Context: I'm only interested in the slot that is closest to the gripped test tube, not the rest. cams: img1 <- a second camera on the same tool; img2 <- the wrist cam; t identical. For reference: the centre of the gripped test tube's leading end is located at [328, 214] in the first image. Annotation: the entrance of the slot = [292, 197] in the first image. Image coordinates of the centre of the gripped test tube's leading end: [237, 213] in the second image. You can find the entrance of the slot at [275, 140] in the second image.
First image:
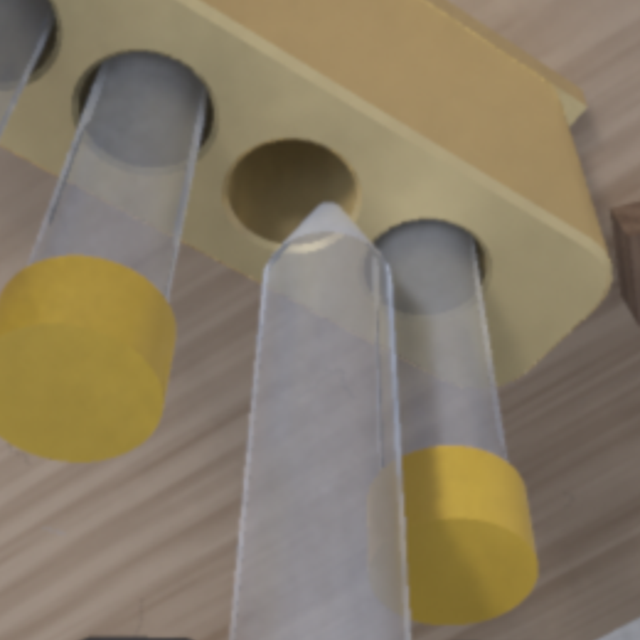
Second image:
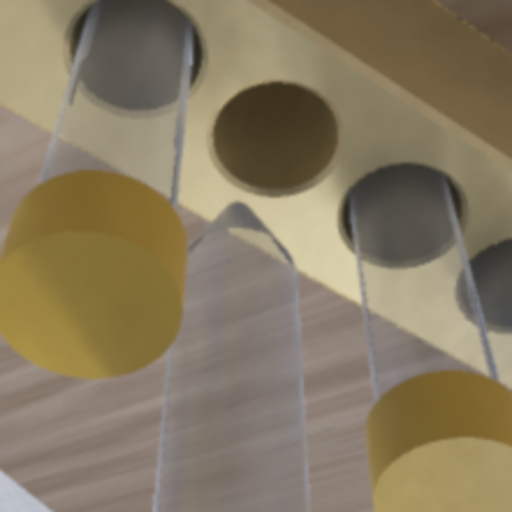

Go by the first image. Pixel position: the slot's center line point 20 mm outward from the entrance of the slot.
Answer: [285, 294]
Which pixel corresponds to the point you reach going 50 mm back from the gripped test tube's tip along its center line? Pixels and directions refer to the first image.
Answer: [321, 555]
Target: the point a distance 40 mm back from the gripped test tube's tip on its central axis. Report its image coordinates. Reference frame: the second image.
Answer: [232, 449]
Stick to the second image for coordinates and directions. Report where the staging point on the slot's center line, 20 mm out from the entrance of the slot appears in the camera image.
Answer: [278, 228]
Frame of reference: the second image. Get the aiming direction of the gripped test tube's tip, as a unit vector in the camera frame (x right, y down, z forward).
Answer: [0.00, -0.56, 0.83]
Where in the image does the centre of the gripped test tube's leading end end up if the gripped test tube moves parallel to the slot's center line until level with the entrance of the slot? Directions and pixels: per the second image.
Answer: [238, 169]
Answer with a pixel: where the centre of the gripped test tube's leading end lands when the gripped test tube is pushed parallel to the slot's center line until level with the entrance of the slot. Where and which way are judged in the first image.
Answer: [329, 168]
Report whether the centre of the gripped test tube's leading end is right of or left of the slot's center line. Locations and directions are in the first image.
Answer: right
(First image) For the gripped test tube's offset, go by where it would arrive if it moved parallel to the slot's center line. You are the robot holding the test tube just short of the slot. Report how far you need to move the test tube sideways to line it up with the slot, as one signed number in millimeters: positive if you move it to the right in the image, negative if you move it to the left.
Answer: -4.8 mm
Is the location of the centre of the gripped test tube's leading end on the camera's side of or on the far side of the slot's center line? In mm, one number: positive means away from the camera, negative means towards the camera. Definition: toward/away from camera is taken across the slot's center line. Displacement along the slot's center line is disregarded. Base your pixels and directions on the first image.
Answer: -4.9
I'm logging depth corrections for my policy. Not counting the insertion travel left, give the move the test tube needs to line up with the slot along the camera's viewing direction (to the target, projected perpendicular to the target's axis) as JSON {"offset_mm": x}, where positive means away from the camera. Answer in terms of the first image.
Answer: {"offset_mm": 4.9}
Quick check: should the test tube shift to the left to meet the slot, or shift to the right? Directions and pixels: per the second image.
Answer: It should shift to the right.
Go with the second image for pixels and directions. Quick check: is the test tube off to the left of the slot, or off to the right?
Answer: It's off to the left.
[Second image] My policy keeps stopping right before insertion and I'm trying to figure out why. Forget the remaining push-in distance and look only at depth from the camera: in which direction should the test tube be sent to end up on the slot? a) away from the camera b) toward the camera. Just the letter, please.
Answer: b
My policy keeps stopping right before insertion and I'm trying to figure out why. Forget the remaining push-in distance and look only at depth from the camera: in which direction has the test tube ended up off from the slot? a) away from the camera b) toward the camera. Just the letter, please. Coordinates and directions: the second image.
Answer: a
